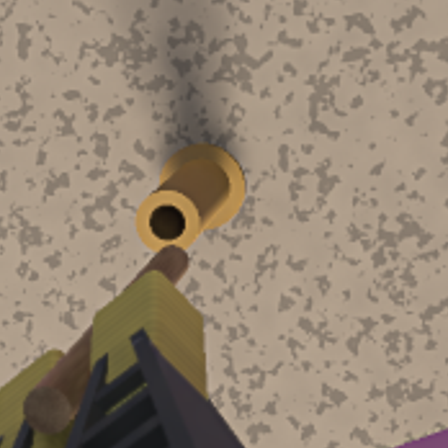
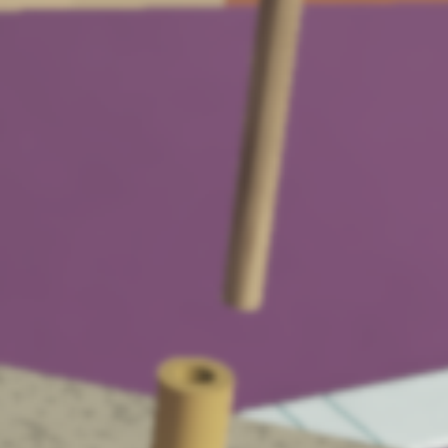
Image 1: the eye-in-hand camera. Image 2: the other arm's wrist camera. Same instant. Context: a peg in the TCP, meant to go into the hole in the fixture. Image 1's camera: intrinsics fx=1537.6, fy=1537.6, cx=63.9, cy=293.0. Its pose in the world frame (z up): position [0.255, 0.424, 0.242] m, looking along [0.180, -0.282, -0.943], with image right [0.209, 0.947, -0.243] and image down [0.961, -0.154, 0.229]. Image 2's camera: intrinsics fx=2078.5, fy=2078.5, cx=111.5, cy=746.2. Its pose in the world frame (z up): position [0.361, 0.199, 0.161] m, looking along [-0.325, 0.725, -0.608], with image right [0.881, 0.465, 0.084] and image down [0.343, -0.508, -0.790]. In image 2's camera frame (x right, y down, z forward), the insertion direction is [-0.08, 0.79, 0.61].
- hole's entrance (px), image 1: (167, 222)
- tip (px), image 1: (172, 261)
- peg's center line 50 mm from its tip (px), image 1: (70, 382)
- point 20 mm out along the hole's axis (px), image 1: (134, 256)
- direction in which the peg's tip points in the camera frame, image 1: [0.24, -0.23, 0.94]
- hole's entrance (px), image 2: (195, 375)
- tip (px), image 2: (240, 300)
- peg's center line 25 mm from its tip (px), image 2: (271, 62)
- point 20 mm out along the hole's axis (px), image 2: (217, 196)
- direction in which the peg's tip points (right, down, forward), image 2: [-0.08, 0.79, 0.61]
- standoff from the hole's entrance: 9.0 mm
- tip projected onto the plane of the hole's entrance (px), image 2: (230, 378)
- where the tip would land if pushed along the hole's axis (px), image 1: (185, 246)
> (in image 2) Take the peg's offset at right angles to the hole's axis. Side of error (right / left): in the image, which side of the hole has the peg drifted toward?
Right
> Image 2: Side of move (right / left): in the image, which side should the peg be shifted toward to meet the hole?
Left
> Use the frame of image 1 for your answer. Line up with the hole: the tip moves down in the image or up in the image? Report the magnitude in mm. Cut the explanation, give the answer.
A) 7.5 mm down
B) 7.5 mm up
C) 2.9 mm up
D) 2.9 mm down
C
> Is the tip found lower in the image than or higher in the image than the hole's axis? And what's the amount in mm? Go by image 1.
lower, 2.9 mm
